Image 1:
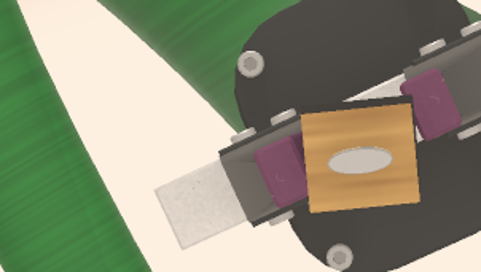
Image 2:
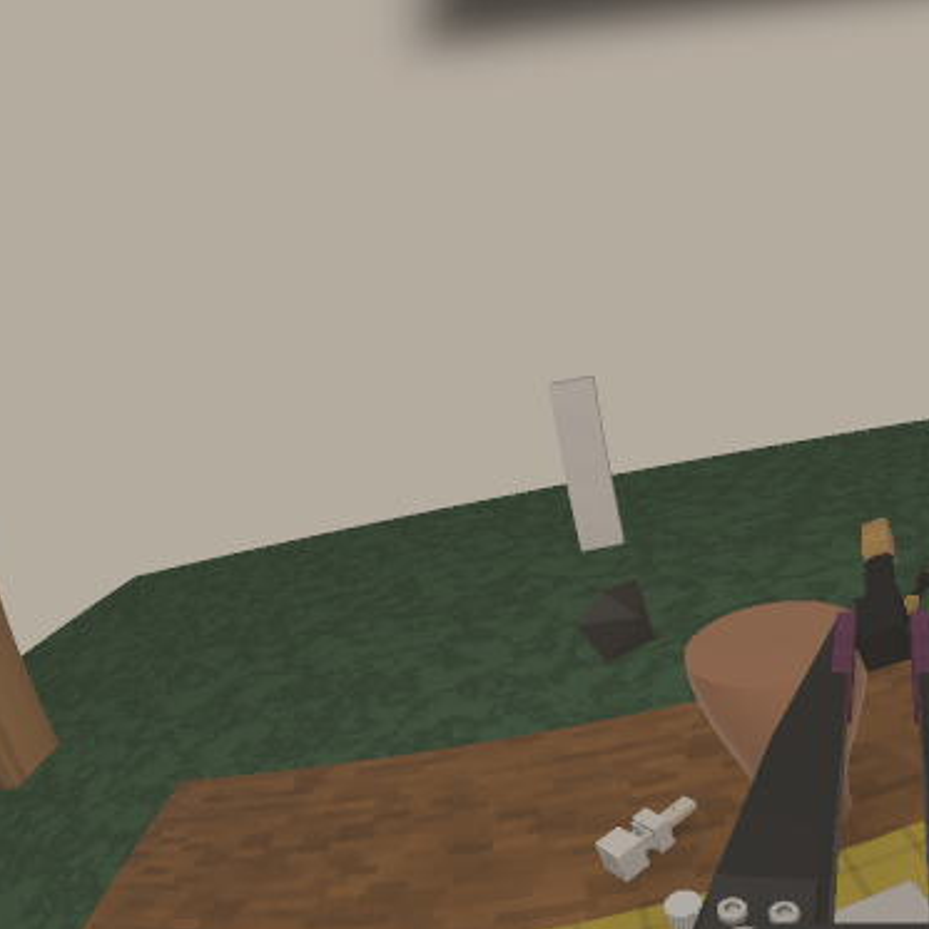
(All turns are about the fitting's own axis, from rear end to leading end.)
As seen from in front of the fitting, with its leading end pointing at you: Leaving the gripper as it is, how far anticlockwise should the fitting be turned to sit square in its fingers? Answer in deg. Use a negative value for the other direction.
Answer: +19.0

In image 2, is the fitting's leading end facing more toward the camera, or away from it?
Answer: Away

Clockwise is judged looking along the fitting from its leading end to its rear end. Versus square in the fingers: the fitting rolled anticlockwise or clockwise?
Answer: Clockwise

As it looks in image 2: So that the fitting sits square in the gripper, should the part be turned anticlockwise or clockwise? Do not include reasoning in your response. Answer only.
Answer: Clockwise

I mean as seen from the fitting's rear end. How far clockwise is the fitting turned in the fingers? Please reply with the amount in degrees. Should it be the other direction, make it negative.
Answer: -19.0
